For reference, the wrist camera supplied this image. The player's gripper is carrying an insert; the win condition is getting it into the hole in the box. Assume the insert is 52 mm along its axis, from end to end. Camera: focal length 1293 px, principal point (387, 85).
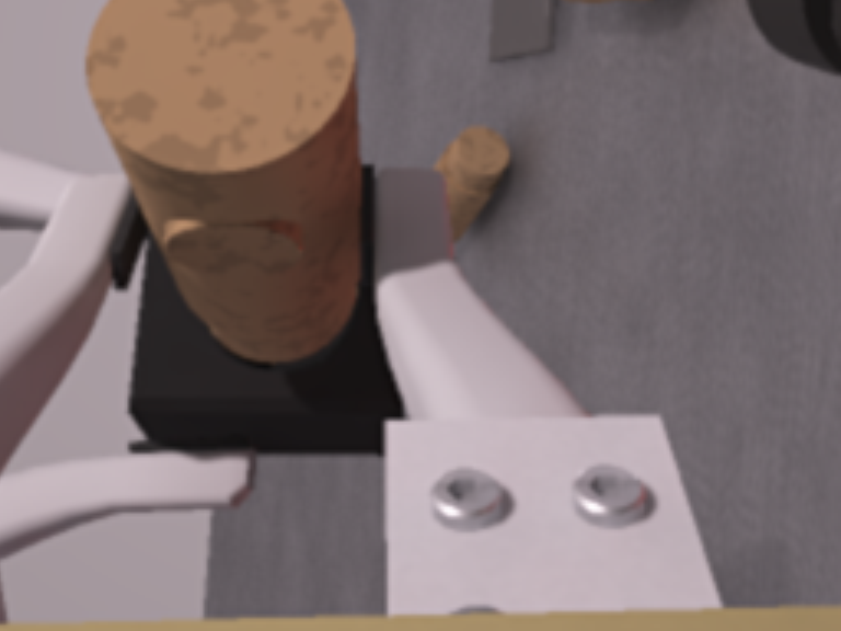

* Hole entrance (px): (281, 296)
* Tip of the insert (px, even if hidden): (278, 288)
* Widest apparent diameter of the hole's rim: 149 px
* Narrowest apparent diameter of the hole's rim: 138 px
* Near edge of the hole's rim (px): (298, 366)
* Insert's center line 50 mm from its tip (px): (224, 66)
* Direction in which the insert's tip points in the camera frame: [0.02, 0.50, 0.87]
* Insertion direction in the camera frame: [0.02, 0.49, 0.87]
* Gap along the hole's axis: 12 mm
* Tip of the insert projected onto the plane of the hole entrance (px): (286, 321)

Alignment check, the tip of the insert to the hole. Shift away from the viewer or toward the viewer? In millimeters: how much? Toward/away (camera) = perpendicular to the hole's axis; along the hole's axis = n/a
Away, 3 mm

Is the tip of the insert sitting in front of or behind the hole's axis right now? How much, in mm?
In front, 3 mm

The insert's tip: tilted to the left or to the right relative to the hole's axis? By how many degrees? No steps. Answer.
0°
